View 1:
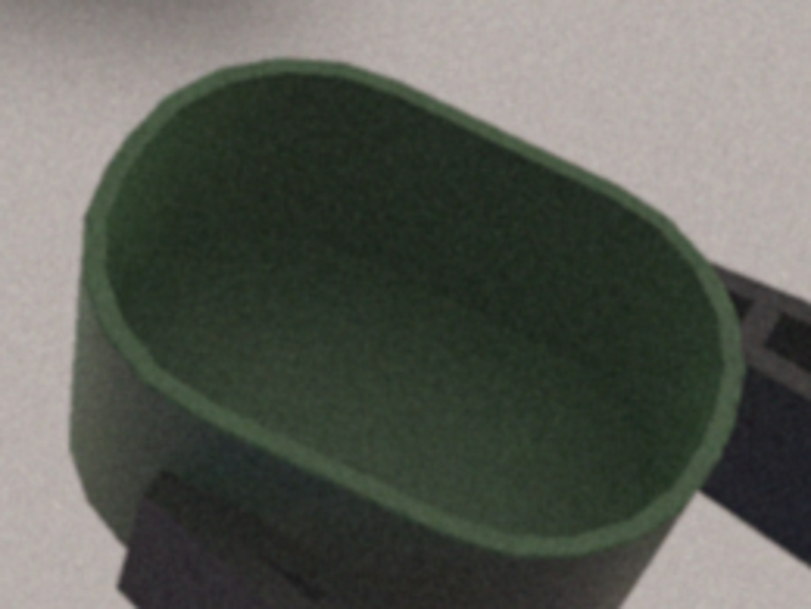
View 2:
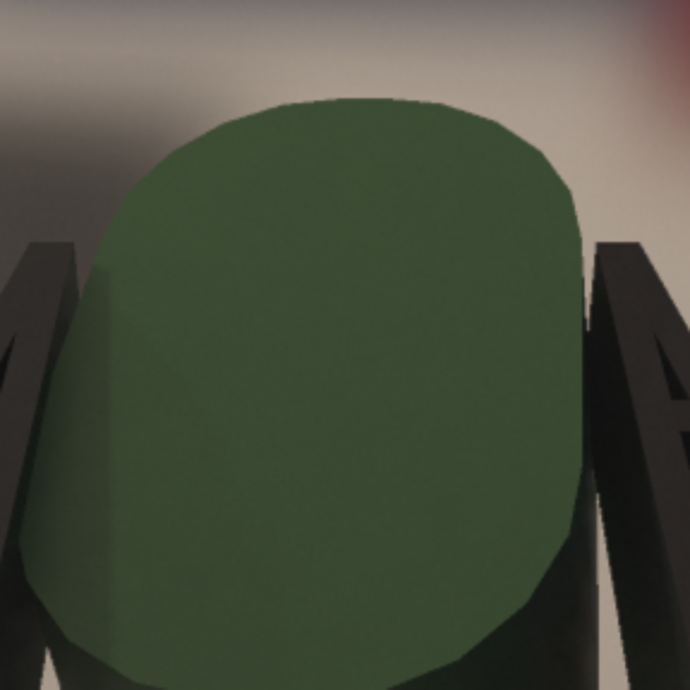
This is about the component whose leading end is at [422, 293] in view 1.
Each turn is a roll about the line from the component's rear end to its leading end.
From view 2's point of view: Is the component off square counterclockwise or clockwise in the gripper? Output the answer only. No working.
clockwise
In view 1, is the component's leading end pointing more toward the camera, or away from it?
toward
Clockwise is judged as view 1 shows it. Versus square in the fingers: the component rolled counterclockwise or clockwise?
counterclockwise
